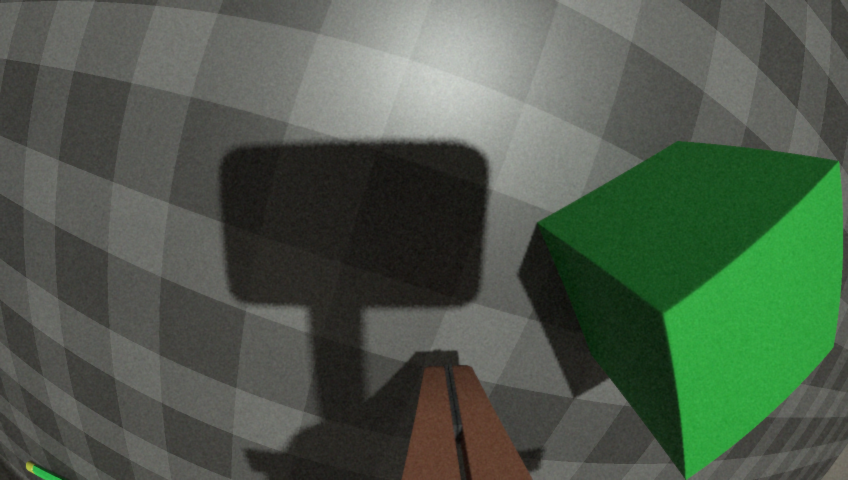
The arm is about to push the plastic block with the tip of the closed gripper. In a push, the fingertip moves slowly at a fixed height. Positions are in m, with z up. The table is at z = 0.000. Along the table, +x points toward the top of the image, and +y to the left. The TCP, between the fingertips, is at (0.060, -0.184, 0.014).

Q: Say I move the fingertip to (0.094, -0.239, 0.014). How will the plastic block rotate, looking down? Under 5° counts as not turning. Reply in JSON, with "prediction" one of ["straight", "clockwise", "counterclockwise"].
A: {"prediction": "clockwise"}

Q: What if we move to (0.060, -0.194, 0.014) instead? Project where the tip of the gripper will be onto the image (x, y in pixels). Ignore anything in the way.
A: (482, 371)

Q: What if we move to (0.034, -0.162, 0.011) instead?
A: (373, 434)

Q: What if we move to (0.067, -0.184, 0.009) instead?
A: (446, 341)

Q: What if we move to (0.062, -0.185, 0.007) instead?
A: (448, 352)
